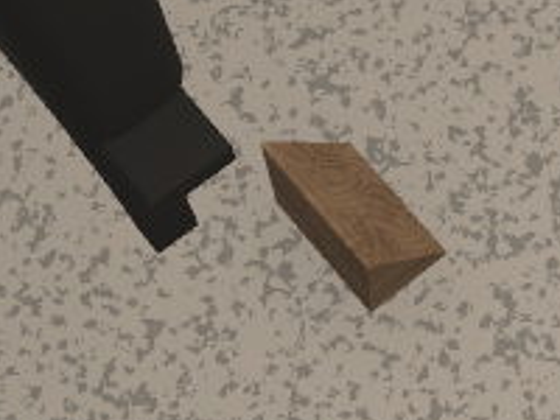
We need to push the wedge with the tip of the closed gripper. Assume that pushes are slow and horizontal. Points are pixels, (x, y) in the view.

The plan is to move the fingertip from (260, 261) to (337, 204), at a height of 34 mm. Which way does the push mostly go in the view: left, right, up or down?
right

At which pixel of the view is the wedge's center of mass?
(348, 219)

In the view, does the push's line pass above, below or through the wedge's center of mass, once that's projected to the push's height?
Through it

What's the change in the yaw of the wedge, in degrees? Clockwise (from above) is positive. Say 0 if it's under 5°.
0
